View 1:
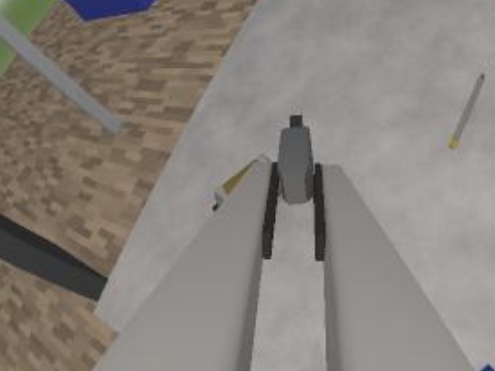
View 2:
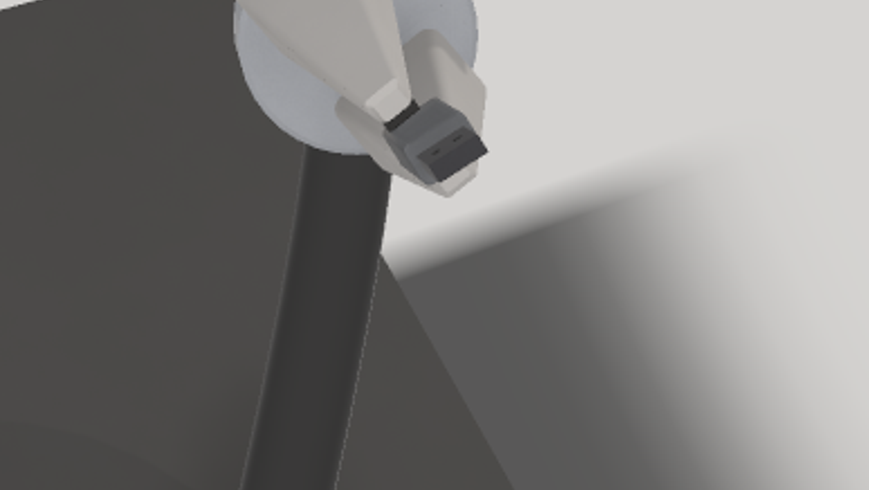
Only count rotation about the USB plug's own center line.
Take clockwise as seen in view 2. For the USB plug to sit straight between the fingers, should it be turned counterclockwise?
yes
